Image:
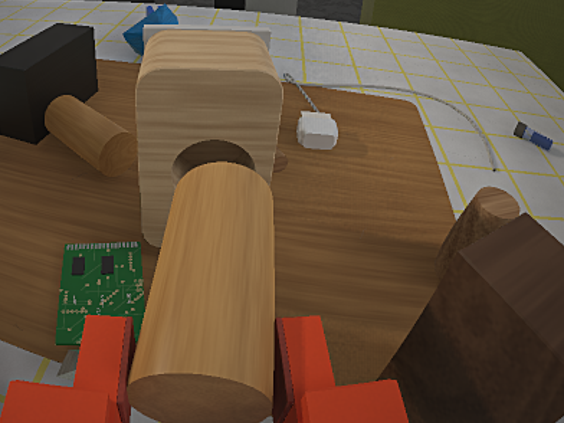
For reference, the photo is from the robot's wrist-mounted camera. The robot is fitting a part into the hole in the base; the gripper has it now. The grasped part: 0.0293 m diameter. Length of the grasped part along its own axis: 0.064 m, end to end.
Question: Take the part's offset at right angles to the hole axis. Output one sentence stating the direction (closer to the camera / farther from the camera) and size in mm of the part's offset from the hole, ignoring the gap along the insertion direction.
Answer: The part is 21.7 mm closer to the camera.
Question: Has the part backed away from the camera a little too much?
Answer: No
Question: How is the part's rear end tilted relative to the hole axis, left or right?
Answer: left
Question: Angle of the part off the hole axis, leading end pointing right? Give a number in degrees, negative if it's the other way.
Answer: 7
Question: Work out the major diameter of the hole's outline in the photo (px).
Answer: 85
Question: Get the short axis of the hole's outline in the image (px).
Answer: 67
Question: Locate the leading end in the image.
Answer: (223, 202)
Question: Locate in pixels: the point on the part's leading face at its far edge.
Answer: (225, 237)
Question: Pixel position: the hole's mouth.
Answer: (213, 175)
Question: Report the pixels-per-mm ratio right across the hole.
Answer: 2.5
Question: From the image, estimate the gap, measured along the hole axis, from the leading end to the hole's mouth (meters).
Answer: 0.0415
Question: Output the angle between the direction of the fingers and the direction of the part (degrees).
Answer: 7
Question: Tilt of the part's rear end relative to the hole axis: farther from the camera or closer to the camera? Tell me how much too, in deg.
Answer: 1° closer
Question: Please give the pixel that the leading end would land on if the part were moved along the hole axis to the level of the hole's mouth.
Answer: (217, 128)
